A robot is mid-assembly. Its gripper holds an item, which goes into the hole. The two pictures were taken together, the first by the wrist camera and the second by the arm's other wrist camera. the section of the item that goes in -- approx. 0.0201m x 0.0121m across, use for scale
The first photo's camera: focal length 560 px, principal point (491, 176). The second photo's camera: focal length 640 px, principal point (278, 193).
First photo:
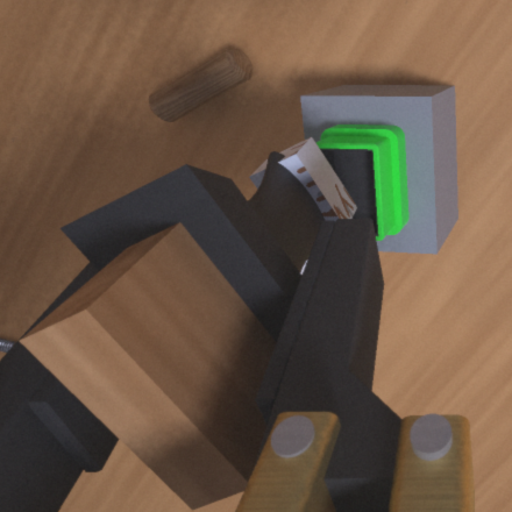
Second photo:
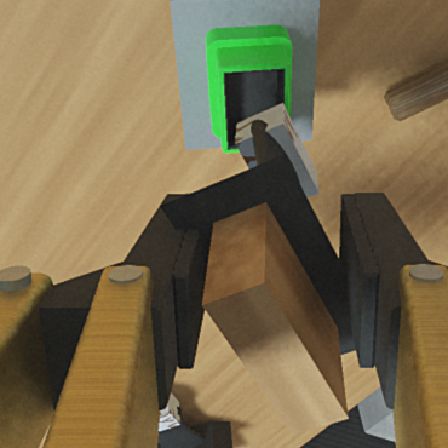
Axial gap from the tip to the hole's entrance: 8.2 mm
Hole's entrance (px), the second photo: (254, 110)

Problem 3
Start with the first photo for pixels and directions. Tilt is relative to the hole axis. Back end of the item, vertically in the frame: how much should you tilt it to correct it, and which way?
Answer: 9°, up

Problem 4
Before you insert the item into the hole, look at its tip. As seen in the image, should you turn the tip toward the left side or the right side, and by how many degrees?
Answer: The right side, 8 degrees

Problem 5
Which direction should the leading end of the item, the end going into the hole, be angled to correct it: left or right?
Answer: right

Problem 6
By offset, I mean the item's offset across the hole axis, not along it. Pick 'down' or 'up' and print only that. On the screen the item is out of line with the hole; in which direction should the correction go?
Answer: down
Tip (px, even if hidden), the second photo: (277, 145)
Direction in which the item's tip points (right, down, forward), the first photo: [0.00, -0.40, 0.92]

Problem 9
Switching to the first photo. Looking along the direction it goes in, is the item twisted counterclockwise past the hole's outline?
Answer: Yes.

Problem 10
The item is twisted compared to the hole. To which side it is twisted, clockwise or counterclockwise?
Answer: Counterclockwise
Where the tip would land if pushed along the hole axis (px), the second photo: (273, 126)
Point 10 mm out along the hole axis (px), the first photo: (331, 204)
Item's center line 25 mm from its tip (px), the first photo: (277, 232)
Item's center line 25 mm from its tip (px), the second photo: (278, 200)
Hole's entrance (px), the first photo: (347, 192)
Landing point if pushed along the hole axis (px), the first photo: (328, 173)
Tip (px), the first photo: (314, 181)
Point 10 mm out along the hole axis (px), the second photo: (259, 134)

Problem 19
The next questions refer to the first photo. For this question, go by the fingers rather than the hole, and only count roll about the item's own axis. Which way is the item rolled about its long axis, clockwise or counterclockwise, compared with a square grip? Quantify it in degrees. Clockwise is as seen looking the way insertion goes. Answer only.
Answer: 25° counterclockwise
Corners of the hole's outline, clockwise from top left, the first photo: (318, 150), (370, 151), (376, 234), (325, 232)
